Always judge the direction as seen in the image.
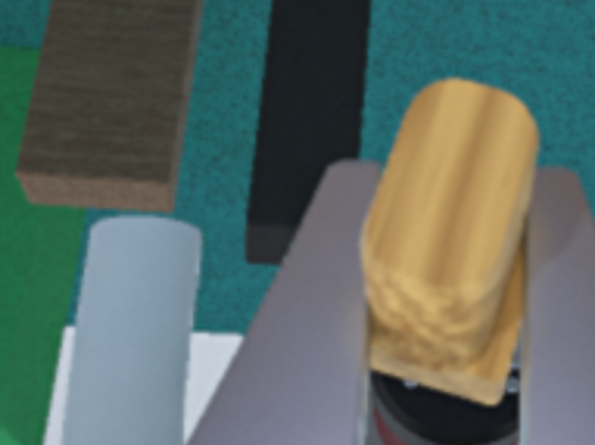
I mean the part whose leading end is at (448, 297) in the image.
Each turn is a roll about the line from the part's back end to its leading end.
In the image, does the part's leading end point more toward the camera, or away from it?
away
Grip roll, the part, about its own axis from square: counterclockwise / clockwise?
clockwise
